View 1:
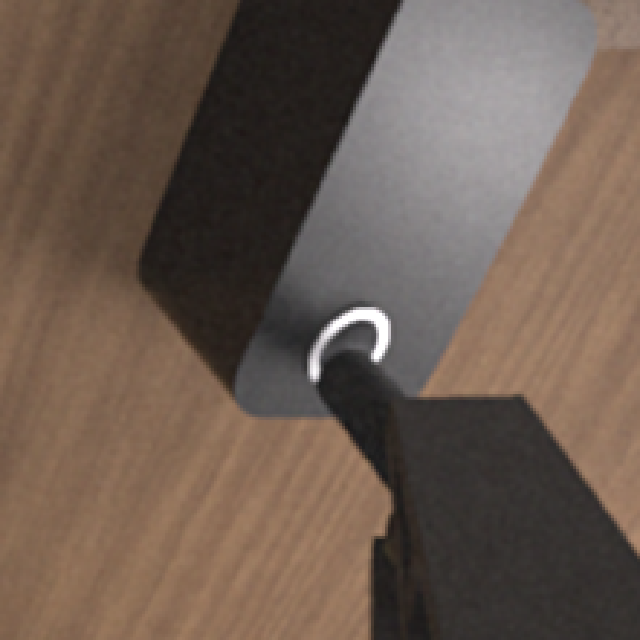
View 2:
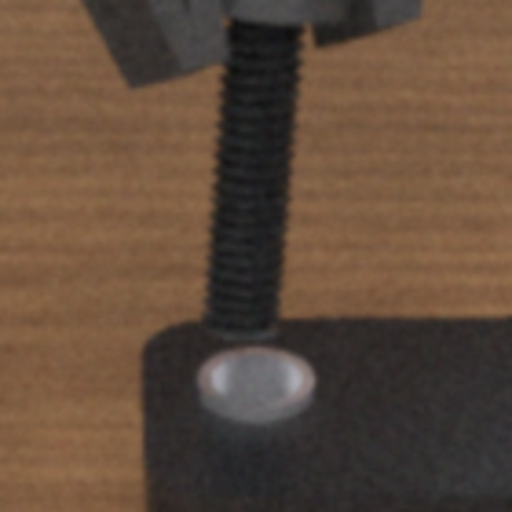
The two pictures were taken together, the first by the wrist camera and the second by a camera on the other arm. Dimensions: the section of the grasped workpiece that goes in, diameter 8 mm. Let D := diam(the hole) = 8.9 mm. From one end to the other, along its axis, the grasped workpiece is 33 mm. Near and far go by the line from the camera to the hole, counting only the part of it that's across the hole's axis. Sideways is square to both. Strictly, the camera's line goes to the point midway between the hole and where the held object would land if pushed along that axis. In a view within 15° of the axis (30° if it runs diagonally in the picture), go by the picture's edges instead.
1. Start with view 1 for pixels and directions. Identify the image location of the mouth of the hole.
(349, 349)
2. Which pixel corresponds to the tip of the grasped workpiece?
(345, 376)
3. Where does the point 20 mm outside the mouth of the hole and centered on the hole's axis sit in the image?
(450, 453)
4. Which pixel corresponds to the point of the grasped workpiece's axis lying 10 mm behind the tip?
(381, 421)
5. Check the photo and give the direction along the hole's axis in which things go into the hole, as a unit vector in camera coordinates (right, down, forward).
[-0.46, -0.56, 0.69]
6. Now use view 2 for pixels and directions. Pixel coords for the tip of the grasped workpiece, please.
(239, 331)
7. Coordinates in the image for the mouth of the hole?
(256, 378)
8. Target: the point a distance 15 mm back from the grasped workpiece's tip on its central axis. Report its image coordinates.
(253, 163)
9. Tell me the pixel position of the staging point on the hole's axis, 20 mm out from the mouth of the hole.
(260, 172)
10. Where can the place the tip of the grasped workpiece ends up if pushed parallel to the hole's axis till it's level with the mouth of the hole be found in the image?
(239, 365)
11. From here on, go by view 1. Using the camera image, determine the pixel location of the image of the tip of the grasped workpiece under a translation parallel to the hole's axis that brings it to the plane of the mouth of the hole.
(329, 359)
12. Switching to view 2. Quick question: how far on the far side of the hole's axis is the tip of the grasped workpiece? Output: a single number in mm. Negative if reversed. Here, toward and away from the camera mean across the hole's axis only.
2.4
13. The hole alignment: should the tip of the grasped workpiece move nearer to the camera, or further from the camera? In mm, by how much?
Nearer, 2.4 mm
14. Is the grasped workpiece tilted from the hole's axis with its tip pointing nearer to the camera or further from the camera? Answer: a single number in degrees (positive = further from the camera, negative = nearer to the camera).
-14
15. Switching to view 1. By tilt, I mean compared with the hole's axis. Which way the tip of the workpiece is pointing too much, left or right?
It points too much to the right.
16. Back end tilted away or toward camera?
toward
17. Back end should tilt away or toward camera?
away
